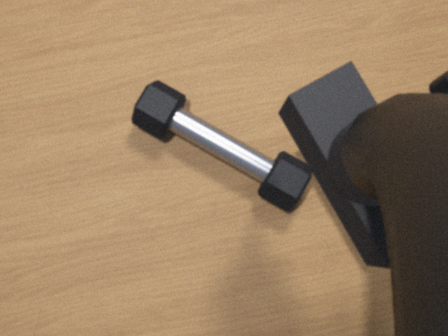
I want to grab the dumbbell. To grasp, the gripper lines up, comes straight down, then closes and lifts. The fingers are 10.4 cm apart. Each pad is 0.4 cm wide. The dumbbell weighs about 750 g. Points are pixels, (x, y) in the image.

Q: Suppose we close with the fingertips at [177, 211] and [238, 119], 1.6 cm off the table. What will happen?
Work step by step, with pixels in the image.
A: Way in: clear.
The fingers overlap it by 1.7 cm from their tips.
Width at the pads: 2.3 cm
Once gripped, the pads press on it head-on.
Weight: about 750 g
Center of mass: [221, 144], 0.1 cm horizontally from the middle of where it's gripped
The pads can hold that.
Answer: It's held firmly, and lifts cleanly.
